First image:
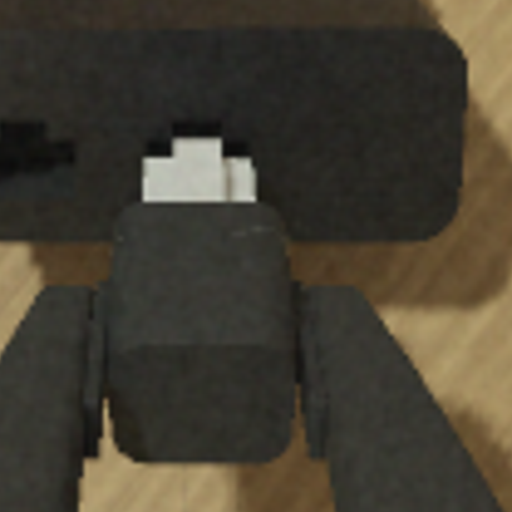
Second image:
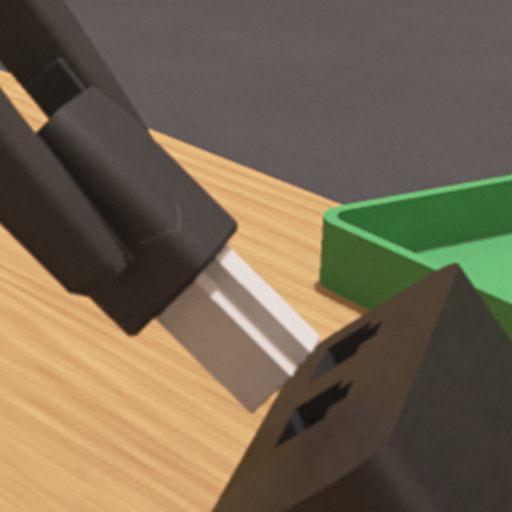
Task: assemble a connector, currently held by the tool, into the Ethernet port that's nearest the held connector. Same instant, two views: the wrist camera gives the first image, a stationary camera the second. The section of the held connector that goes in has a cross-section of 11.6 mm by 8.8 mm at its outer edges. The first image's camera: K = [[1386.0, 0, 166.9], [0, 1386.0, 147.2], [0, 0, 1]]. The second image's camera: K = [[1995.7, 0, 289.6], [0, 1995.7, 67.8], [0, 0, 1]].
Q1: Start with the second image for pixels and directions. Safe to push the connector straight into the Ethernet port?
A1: No. Tilt the connector's tail end 10° right and 5° to the near side, pivoting on its leading end. Then slide it straight in.
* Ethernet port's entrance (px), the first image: [197, 169]
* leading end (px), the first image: [197, 183]
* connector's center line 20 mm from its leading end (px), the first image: [199, 286]
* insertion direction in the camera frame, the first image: [0.00, -0.30, 0.95]
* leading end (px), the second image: [283, 377]
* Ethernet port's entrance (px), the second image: [309, 413]
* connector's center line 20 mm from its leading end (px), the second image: [155, 250]
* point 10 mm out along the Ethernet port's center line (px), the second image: [257, 340]
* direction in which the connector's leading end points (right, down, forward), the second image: [0.71, 0.70, 0.00]
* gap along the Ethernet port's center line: 5.0 mm
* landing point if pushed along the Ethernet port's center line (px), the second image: [309, 413]
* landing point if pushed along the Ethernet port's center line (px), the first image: [196, 169]
